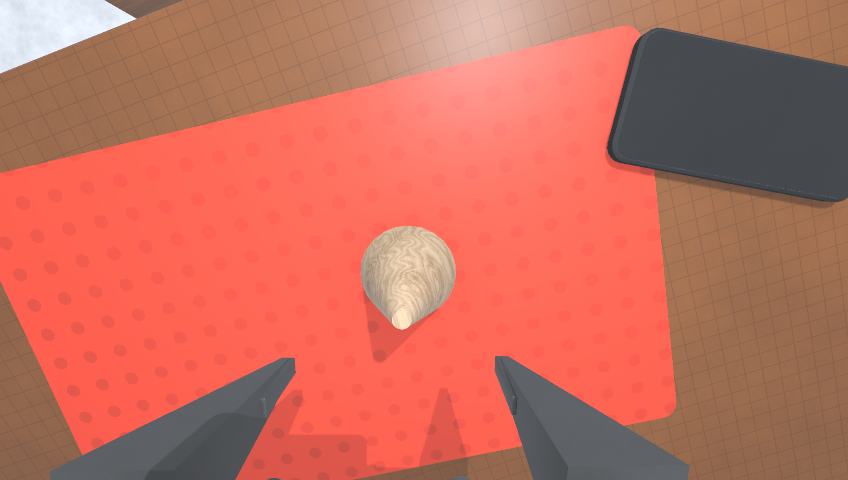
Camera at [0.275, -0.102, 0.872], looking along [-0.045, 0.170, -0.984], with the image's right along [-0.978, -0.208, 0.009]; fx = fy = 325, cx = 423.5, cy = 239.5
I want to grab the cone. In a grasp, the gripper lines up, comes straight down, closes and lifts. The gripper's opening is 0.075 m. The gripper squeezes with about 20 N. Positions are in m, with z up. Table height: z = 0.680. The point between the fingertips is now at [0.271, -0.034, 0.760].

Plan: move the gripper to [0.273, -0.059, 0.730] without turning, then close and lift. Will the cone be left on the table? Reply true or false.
true

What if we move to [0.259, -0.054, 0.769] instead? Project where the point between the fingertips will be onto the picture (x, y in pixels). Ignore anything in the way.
[437, 333]

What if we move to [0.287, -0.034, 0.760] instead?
[353, 356]

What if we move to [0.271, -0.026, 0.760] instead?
[391, 384]

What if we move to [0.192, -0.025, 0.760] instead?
[586, 421]

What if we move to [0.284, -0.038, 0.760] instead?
[361, 348]

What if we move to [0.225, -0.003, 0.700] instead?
[470, 369]

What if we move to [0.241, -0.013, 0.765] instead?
[460, 437]
